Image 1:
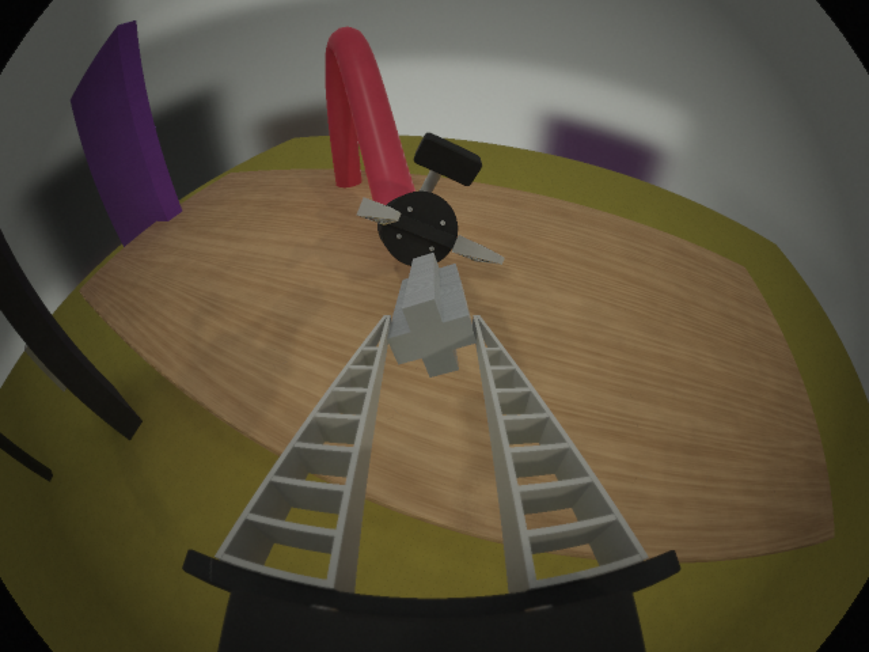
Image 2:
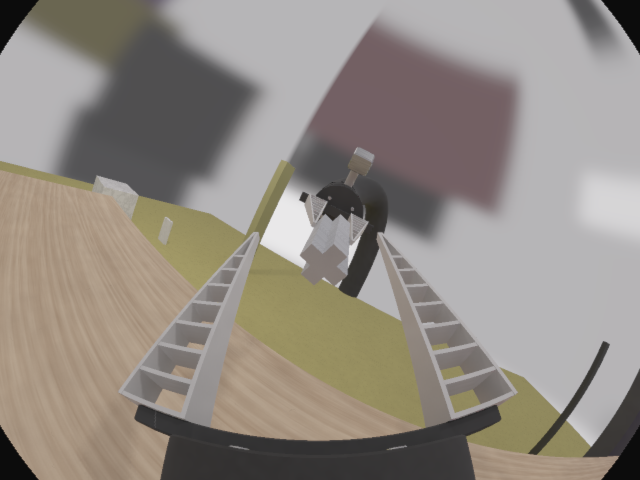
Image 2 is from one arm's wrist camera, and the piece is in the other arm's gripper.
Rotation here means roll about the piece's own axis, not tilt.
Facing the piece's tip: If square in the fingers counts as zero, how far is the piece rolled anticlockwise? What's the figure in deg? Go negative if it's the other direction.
-18.4
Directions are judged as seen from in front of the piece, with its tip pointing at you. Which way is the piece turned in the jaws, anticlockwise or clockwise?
clockwise
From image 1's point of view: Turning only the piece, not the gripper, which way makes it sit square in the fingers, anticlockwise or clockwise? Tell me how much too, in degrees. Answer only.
clockwise, 18.4 deg
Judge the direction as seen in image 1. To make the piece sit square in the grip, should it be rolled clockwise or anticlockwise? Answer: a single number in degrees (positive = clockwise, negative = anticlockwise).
18.4
